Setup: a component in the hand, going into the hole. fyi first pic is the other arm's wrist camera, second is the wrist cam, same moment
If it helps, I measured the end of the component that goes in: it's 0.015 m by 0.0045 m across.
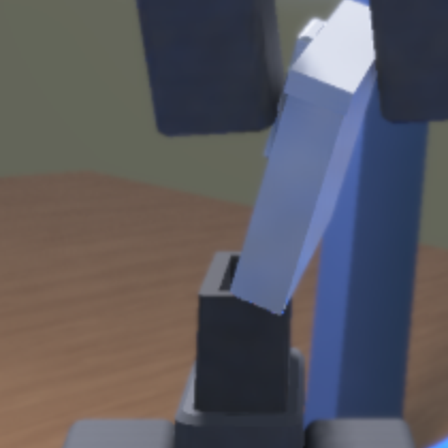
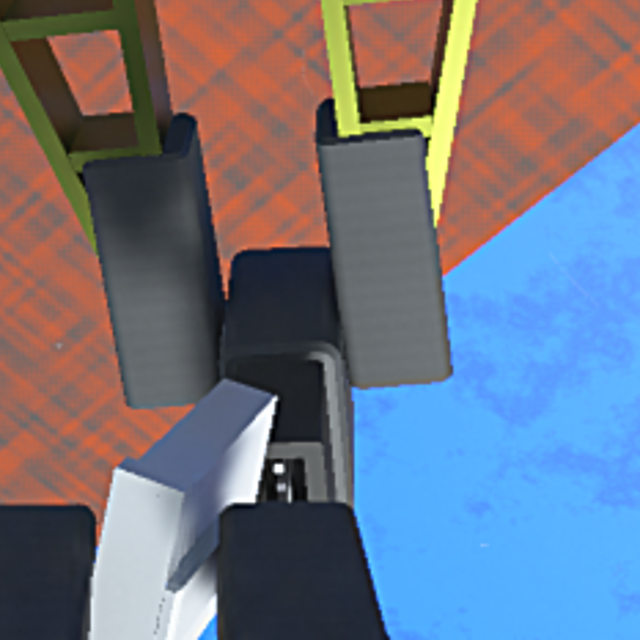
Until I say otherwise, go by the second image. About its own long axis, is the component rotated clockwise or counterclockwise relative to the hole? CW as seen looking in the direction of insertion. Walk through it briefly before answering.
Across its leading end, its midline runs from (206, 468) to (258, 487)
Matched to the hole, that would run from (206, 475) to (259, 480)
So it's rolled about 13° clockwise
Answer: clockwise
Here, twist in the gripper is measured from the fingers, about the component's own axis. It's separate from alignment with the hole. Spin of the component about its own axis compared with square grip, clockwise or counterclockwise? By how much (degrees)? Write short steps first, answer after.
Across its leading end, its midline runs from (206, 468) to (258, 487)
Square in the fingers, that would run from (206, 473) to (259, 482)
So it's rolled about 10° clockwise
Answer: clockwise, 10°
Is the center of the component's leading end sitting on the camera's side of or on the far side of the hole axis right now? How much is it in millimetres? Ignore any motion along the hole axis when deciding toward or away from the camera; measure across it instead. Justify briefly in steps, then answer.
The second image: leading end at (232, 478), hole at (283, 528)
The first image: leading end at (282, 256), hole at (250, 272)
Let g be the gap along the axis, d the offset away from the second image's camera, and s the offset to the right in the second image
s ≈ -4.5 mm
In the second image it looks -3.4 mm out along the axis: 0.74 g + 0.68 d + 0.02 s = -3.4
In the first image it looks 1.3 mm out along the axis: 0.98 g + 0.21 d + 0.04 s = 1.3
Solving: g = 3.3 mm, d = -8.5 mm
Answer: camera's side, 8.5 mm
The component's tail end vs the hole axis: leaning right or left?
left
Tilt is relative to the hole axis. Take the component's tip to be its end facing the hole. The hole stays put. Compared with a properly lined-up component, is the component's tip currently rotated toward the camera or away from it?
The tip is rotated 23° away from the camera.
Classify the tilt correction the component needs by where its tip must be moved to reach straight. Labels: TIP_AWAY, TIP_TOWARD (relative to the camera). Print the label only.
TIP_TOWARD
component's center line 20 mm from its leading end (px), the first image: (345, 52)
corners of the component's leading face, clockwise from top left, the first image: (284, 203), (329, 221), (280, 318), (228, 296)
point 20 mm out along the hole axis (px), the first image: (258, 57)
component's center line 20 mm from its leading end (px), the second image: (130, 596)
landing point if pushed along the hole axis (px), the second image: (235, 445)
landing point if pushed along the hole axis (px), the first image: (281, 296)
